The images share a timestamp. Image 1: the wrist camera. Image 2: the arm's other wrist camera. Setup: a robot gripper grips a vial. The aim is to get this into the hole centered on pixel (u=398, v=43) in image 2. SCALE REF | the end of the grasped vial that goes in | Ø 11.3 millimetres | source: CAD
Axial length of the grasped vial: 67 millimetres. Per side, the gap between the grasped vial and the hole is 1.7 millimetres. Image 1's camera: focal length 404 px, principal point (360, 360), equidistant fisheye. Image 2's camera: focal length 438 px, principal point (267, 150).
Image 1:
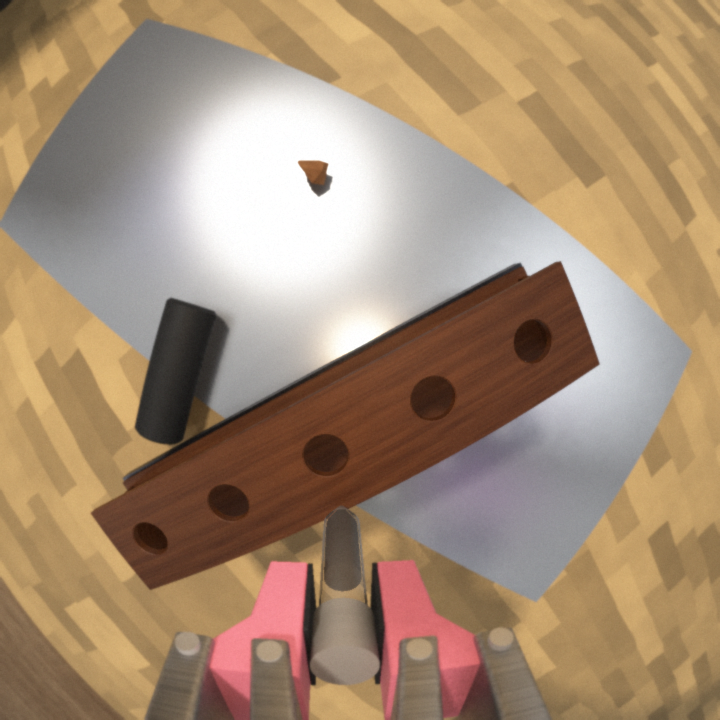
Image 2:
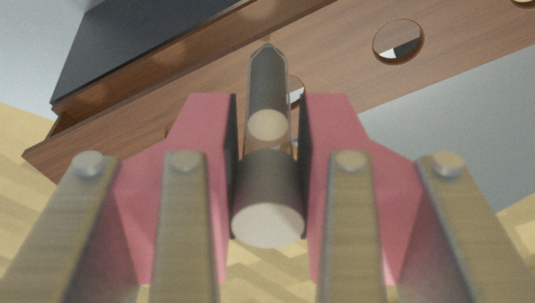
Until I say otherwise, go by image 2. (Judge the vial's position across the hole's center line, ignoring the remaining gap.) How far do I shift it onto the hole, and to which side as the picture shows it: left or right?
38 mm to the right
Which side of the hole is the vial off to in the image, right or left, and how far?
Left, 38 mm
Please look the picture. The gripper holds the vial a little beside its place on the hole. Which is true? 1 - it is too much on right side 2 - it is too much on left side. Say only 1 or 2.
2
